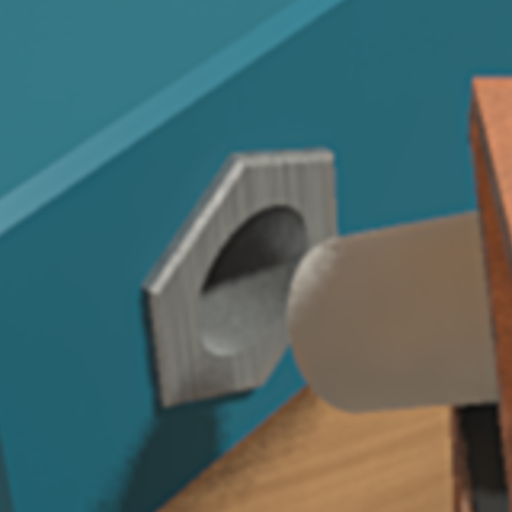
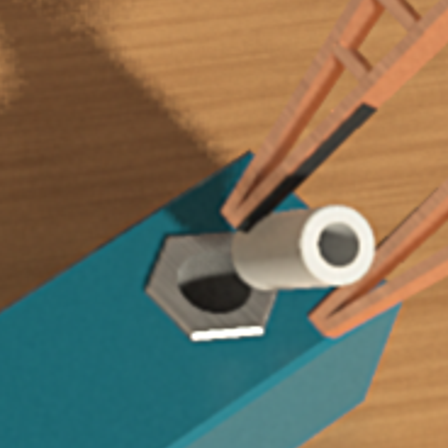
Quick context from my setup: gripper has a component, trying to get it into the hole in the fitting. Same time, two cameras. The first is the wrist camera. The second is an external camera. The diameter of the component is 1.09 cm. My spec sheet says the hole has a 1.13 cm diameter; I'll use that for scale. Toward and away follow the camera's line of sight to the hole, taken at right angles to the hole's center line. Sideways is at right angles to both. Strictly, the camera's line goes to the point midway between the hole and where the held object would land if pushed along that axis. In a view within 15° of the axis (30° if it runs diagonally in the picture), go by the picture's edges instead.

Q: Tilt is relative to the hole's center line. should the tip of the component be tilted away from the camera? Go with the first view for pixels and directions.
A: no
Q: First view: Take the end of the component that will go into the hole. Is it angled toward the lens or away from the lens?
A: Away from the lens
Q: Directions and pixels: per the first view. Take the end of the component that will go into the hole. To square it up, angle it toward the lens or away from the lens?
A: Toward the lens
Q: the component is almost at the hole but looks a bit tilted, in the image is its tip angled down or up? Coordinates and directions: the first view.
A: its tip is angled down.
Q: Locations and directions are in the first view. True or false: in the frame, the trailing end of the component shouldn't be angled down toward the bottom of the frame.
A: False
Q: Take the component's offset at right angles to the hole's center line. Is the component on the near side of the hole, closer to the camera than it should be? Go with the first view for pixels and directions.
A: Yes
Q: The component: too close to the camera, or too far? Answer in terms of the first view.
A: Too close
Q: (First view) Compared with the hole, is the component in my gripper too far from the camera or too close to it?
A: It's too close to the camera.
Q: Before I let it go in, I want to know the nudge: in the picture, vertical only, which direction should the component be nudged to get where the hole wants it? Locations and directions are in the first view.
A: Down
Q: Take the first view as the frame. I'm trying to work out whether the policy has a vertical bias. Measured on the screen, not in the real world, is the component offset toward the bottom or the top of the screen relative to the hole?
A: Top
